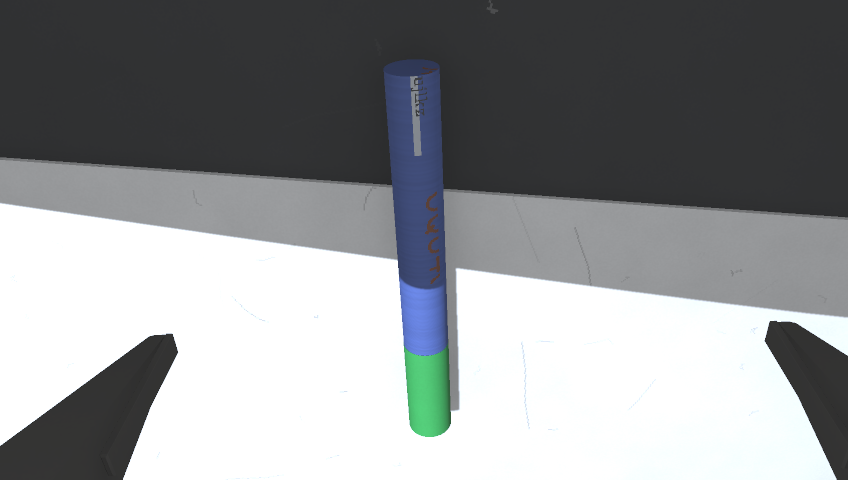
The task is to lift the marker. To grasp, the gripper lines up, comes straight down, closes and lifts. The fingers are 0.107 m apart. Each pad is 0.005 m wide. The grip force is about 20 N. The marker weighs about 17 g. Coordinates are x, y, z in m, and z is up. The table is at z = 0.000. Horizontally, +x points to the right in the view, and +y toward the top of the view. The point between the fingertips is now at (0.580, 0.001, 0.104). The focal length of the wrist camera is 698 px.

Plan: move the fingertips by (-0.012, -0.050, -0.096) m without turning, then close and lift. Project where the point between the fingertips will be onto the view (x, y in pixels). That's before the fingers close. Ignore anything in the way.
(418, 269)

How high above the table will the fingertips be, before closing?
0.008 m

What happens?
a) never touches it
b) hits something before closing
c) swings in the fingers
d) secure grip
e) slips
d

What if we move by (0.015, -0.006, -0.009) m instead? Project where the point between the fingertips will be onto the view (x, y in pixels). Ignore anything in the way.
(537, 335)

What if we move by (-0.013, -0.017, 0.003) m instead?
(394, 417)

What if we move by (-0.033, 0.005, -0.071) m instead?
(337, 150)

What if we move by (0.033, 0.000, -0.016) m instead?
(629, 290)
